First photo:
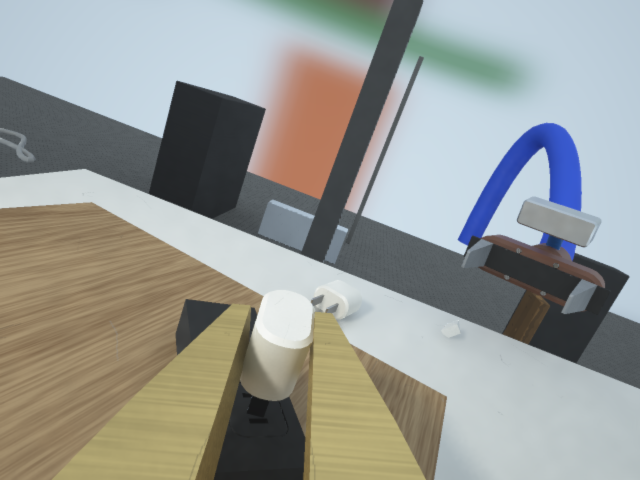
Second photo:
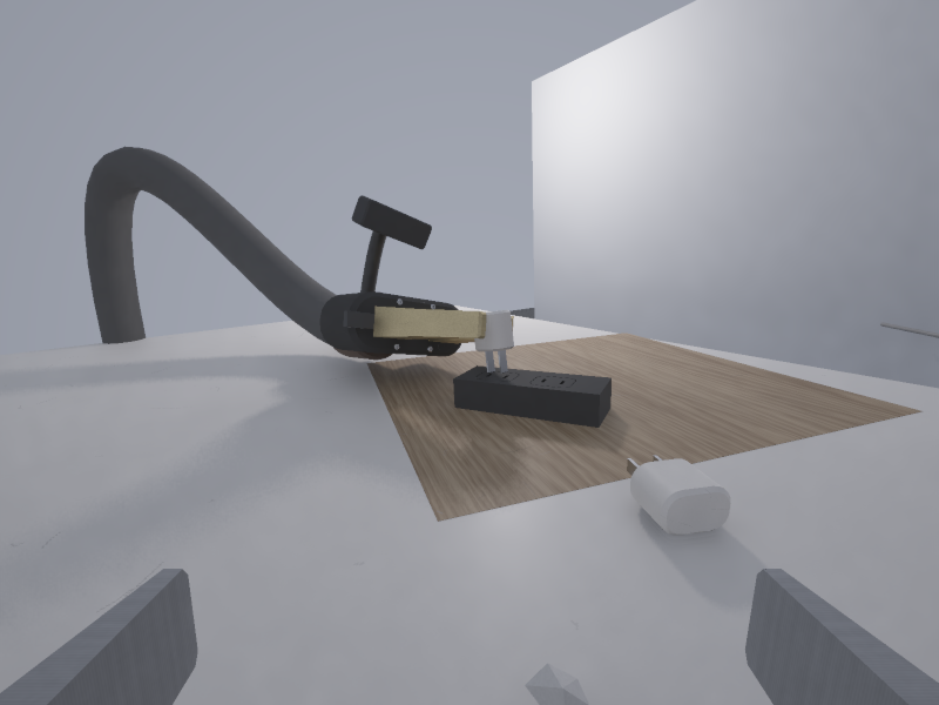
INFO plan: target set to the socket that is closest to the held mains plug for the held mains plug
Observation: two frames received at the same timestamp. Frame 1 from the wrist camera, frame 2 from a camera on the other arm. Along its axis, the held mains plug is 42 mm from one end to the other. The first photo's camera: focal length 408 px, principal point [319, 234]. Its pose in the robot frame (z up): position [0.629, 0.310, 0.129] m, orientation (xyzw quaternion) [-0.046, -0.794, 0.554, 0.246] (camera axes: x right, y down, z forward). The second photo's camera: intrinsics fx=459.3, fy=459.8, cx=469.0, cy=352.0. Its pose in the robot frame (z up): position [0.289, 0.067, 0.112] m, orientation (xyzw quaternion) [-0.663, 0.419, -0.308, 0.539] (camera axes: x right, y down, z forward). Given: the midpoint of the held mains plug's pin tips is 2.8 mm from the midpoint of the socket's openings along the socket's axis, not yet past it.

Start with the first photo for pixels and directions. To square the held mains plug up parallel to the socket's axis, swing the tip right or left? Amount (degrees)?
1 degree left
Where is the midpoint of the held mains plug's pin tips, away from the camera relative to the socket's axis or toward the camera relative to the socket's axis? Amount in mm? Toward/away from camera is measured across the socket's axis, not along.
1 mm away
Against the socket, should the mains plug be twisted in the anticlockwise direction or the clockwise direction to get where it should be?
anticlockwise
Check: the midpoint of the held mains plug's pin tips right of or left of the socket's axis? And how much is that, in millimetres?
0 mm
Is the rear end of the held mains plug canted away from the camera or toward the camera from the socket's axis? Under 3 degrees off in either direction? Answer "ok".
Toward
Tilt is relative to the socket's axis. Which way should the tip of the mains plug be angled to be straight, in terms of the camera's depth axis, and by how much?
Toward the camera, 9°
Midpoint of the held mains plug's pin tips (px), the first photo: [258, 400]
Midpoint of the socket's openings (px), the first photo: [254, 407]
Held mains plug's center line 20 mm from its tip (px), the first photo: [271, 361]
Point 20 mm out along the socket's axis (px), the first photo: [271, 364]
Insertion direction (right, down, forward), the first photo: [-0.34, 0.90, 0.27]
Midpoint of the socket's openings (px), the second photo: [497, 376]
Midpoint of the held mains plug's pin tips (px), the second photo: [497, 372]
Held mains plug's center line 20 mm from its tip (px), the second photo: [494, 343]
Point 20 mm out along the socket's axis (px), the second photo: [496, 348]
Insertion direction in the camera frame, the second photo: [0.04, 0.97, 0.23]
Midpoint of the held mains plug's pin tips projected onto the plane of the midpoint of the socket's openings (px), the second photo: [497, 376]
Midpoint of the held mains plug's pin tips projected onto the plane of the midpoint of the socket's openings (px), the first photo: [255, 406]
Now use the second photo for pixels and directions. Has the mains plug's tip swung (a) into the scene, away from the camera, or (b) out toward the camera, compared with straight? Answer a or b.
b
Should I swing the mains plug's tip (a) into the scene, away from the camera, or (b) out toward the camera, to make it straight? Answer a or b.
a
